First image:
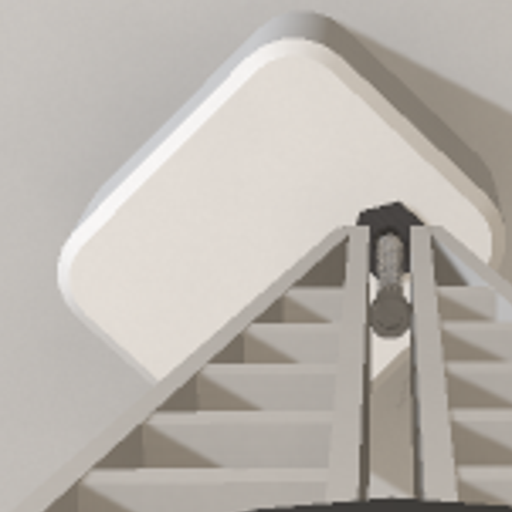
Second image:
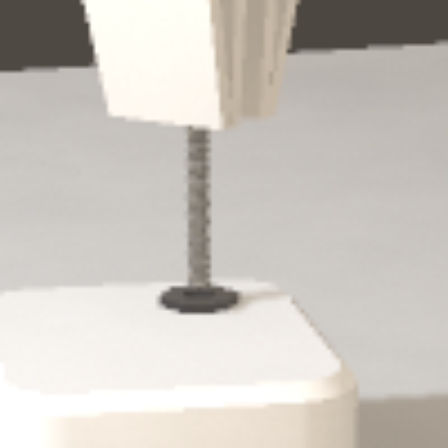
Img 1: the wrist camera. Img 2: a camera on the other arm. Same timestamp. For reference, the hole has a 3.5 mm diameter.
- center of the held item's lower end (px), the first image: (389, 245)
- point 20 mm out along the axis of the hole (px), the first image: (389, 298)
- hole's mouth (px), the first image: (389, 242)
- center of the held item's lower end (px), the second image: (198, 284)
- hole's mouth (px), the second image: (199, 294)
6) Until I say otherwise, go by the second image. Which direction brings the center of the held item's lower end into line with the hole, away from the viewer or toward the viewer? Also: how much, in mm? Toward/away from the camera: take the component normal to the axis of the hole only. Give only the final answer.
0.1 mm toward
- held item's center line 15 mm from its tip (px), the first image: (389, 286)
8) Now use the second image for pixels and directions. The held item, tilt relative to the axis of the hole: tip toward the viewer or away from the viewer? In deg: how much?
0°
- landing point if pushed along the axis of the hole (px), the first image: (389, 241)
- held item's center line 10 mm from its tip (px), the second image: (198, 206)
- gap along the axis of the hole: 1.3 mm
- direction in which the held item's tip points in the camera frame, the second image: [0.02, 0.98, 0.22]
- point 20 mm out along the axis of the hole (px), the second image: (198, 138)
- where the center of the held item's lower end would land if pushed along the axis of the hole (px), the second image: (198, 294)
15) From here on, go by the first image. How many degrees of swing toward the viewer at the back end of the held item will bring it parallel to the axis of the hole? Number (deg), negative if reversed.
0
